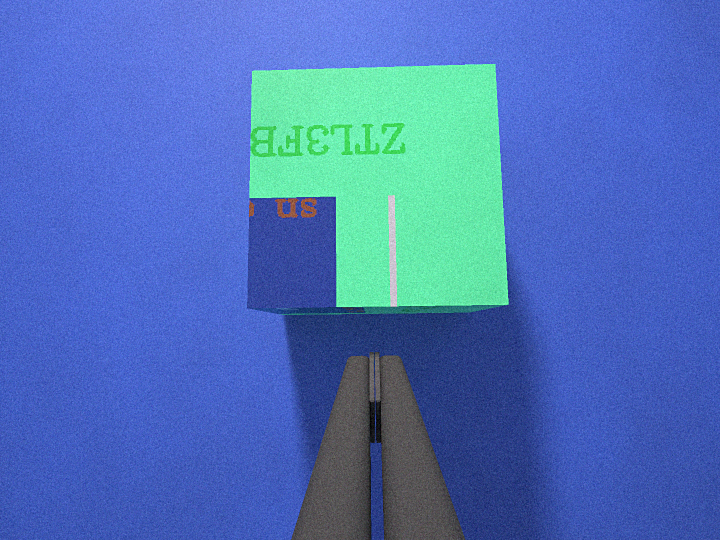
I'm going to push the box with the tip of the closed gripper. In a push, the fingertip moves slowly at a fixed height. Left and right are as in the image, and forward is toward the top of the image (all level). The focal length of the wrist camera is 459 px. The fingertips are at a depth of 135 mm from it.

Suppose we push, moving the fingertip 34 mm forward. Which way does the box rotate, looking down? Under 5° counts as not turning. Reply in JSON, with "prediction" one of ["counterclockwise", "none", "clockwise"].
{"prediction": "none"}
